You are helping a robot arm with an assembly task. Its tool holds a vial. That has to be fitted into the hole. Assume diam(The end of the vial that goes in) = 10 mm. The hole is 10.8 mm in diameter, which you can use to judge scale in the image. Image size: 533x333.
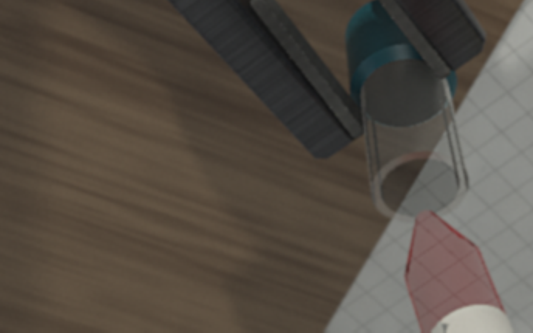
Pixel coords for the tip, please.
(425,217)

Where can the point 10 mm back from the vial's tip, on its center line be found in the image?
(445,274)

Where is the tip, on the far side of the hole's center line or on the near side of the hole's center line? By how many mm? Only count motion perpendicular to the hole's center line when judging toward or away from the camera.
1.8 mm to the far side

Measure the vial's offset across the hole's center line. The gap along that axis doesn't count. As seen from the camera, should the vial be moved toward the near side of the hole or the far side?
near

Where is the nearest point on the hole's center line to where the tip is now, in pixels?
(423,208)

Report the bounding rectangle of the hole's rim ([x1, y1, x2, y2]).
[380, 158, 459, 216]

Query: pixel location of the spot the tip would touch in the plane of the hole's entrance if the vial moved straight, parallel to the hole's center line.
(421,197)

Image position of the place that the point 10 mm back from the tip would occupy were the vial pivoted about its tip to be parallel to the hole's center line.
(435,279)

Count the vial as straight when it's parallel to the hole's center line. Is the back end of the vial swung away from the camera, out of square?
No

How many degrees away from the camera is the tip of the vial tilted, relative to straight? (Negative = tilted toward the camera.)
3°

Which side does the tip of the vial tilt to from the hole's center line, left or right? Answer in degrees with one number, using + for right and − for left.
-8

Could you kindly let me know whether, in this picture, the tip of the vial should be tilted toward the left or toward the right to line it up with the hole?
The tip should be tilted toward the right.

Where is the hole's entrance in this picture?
(420,188)

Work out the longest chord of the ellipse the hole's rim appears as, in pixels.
80

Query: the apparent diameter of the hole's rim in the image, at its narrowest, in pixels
57
